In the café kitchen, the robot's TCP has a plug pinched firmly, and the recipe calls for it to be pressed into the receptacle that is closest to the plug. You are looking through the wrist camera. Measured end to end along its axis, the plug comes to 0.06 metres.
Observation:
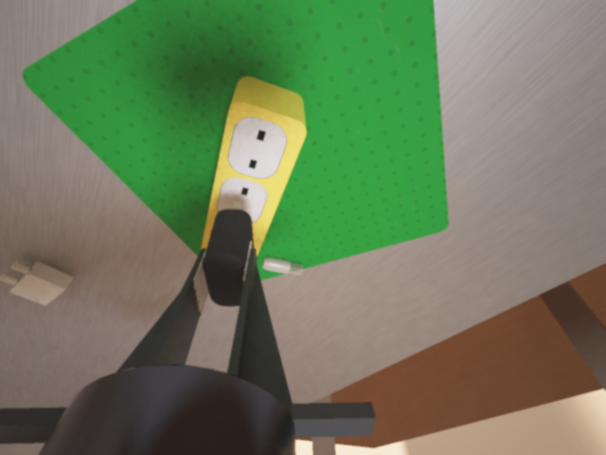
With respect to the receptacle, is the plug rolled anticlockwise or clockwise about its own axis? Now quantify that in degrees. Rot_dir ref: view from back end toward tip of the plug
anticlockwise, 18°
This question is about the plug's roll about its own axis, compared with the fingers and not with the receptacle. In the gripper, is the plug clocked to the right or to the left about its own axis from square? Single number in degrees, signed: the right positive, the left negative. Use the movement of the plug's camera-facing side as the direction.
0
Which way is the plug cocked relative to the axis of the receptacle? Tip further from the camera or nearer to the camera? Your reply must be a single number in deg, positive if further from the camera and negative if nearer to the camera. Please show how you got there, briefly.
If it were straight, the plug would be seen about 43° from end-on
It's seen about 38° from end-on
Its back end leans 43 - 38 = 5° nearer to the camera, so its tip points further from the camera
Answer: 5
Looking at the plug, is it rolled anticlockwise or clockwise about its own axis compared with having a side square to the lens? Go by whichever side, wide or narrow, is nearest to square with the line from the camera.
anticlockwise
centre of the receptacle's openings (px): (241, 202)
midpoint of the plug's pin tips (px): (238, 218)
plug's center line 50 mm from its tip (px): (229, 271)
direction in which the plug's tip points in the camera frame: [-0.04, -0.64, 0.76]
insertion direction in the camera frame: [-0.02, -0.71, 0.70]
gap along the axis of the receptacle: 21.3 mm
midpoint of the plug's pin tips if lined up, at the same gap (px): (238, 221)
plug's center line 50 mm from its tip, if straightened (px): (229, 276)
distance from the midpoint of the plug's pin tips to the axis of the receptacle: 3.3 mm
